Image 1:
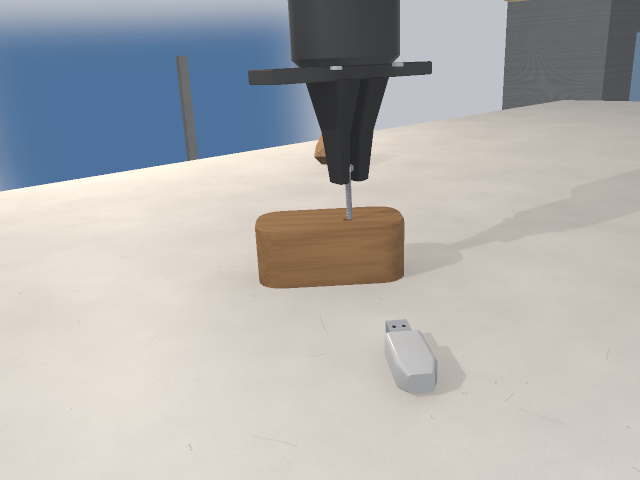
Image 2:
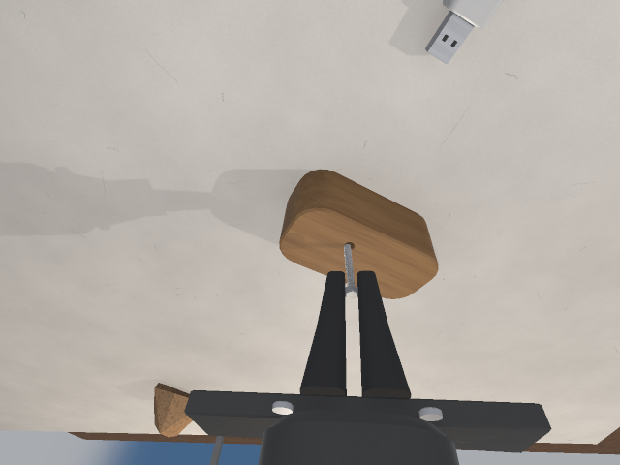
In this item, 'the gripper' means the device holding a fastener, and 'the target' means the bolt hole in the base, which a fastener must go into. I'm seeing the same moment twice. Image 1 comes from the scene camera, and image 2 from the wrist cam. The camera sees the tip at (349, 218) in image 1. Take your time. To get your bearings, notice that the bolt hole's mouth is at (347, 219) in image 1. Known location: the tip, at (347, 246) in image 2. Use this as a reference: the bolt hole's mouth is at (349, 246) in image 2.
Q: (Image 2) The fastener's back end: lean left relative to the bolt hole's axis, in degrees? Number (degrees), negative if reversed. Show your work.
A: Tip at (347, 246)
20 mm back along its center line: (350, 281)
If it were straight, that would be at (347, 283)
The difference has a component of 2.9 px right
At about 2.63 px/mm, that's 2.9 / 2.63 = 1.1 mm
Its back end leans asin(1.1 / 20) = 3° that way, so its tip points left
=> -3
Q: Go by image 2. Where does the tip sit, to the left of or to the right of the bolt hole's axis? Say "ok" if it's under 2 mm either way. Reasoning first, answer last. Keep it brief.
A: Tip at (347, 246), bolt hole at (349, 246)
Gap along the axis ≈ 0.3 mm
Pushed straight in, it lands at (347, 245)
Its miss has a component of 2.3 px left
Scale that way ≈ 2.34 px/mm
Offset = 2.3 / 2.34 = 1.0 mm
=> ok
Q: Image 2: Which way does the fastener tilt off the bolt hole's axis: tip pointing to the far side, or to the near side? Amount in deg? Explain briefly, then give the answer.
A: If it were straight, the fastener would be seen about 46° from end-on
It's seen about 43° from end-on
Its back end leans 46 - 43 = 3° to the near side, so its tip points to the far side
=> 3° to the far side
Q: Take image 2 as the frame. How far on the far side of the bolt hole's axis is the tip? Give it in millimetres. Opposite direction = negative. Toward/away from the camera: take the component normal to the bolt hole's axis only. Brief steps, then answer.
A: Image 2: tip at (347, 246), bolt hole at (349, 246)
Image 1: tip at (349, 218), bolt hole at (347, 219)
Let g be the gap along the axis, d the offset away from image 2's camera, and s the offset to the right in image 2
s ≈ -1.0 mm
In image 2 it looks 0.1 mm out along the axis: 0.72 g + 0.7 d = 0.1
In image 1 it looks 0.4 mm out along the axis: 0.96 g + 0.21 d - 0.16 s = 0.4
Solving: g = 0.3 mm, d = -0.1 mm
=> -0.1
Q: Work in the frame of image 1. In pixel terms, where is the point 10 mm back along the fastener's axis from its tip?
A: (348, 198)
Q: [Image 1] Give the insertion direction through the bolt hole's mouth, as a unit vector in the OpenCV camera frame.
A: [0.04, 0.95, 0.30]
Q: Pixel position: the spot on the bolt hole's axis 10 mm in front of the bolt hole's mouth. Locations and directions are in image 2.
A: (349, 263)
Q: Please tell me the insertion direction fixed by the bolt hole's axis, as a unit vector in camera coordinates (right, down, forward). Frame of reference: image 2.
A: [0.07, -0.68, 0.73]
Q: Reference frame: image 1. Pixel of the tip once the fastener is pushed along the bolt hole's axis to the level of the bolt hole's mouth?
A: (349, 219)
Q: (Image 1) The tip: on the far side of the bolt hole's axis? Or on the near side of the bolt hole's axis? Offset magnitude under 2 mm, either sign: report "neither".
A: neither
